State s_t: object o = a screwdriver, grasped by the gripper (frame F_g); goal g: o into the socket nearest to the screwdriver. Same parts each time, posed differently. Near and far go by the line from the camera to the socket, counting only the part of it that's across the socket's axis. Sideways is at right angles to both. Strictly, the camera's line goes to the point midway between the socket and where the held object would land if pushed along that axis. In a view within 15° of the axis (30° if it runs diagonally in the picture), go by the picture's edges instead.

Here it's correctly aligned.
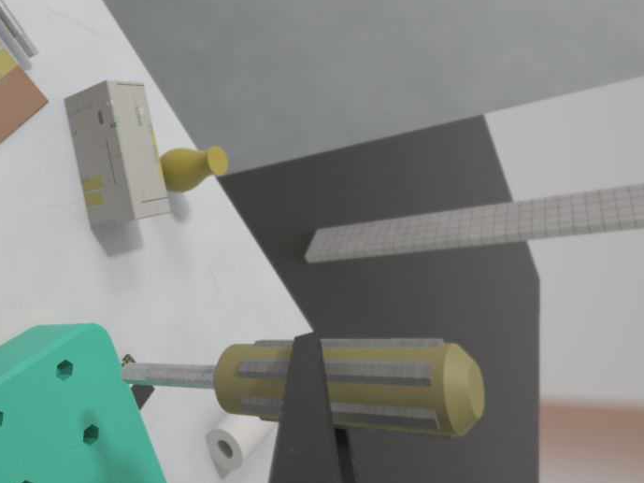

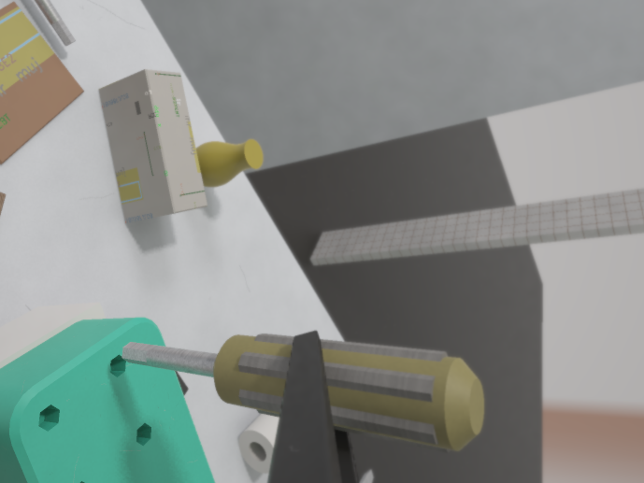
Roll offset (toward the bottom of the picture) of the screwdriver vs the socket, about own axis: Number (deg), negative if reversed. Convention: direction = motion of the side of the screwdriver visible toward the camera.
1.7
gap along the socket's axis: 9.0 mm

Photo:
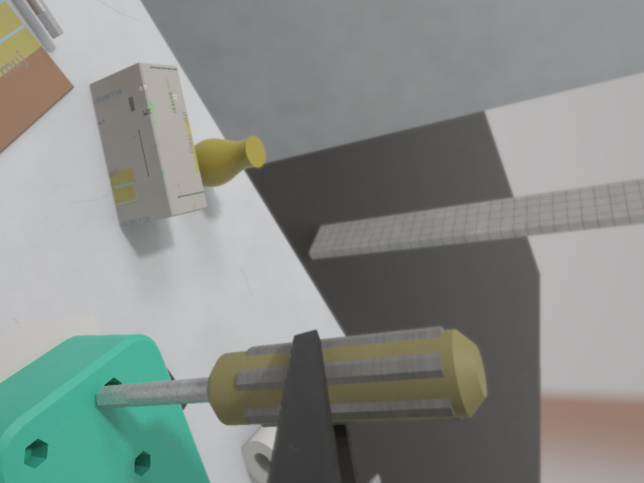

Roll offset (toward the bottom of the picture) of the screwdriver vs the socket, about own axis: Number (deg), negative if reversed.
8.1

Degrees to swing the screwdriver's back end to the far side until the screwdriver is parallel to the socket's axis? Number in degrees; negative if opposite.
-6.9
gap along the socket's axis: 0.5 mm

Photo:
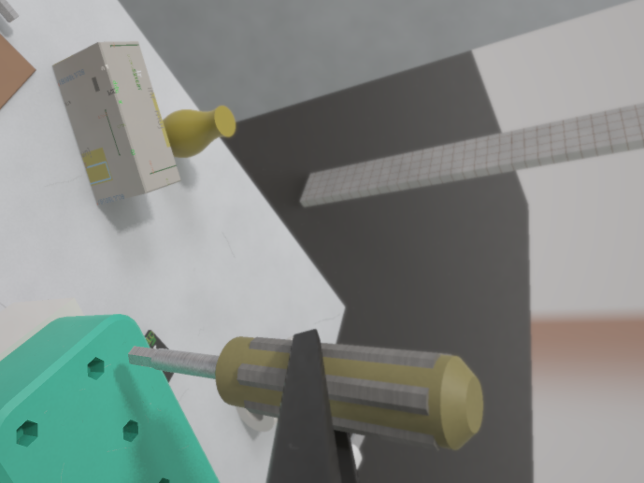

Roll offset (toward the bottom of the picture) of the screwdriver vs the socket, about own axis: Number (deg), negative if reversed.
11.7

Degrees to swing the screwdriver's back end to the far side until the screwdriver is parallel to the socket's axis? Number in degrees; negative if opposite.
1.8
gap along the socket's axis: 10.5 mm

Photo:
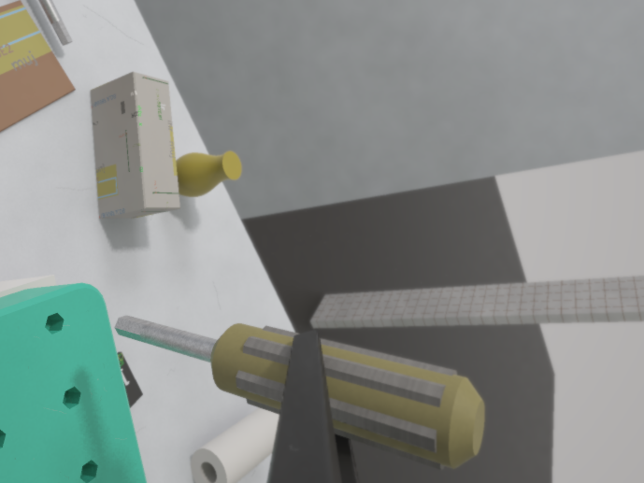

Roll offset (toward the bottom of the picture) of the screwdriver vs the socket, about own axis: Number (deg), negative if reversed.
-6.1

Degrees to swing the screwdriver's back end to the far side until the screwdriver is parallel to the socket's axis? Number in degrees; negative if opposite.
-3.4
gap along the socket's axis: 24.8 mm

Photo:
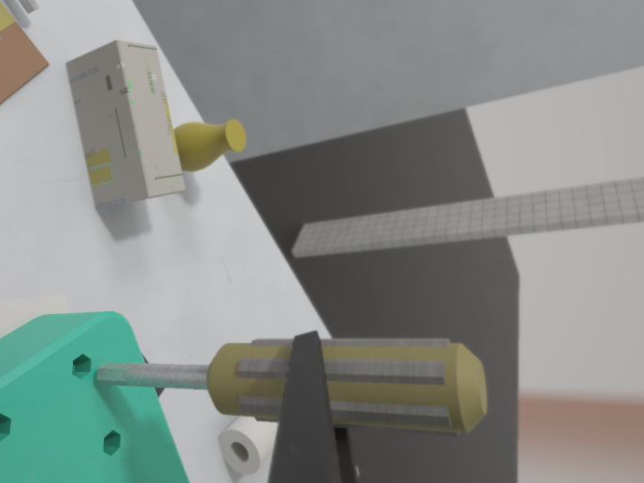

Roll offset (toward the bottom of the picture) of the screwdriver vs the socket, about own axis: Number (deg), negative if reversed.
-0.5

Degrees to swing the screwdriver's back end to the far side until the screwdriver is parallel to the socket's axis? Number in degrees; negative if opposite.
-5.9
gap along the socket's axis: 1.9 mm

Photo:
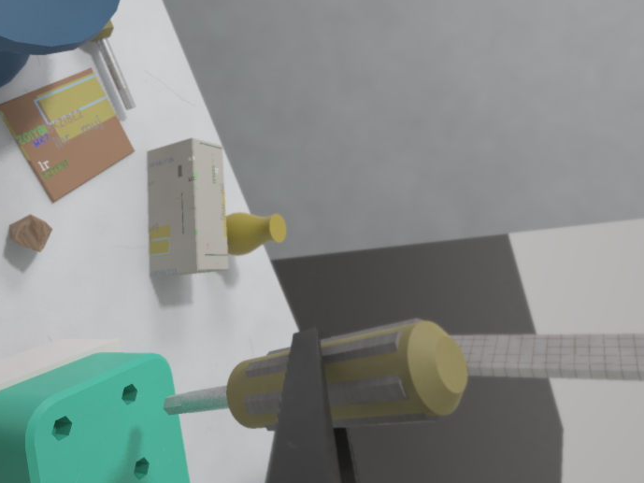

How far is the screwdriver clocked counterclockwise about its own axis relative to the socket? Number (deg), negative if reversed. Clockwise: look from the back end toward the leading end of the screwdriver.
-4.3

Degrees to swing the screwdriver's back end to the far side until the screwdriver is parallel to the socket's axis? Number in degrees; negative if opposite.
14.8
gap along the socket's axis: 17.6 mm

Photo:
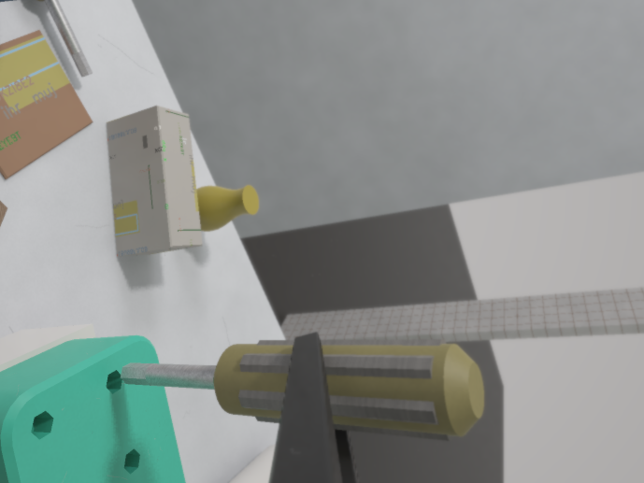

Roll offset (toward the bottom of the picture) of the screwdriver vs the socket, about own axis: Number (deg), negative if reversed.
-0.3

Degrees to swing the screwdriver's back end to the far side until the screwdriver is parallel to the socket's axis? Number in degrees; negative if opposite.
4.8
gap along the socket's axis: 5.0 mm
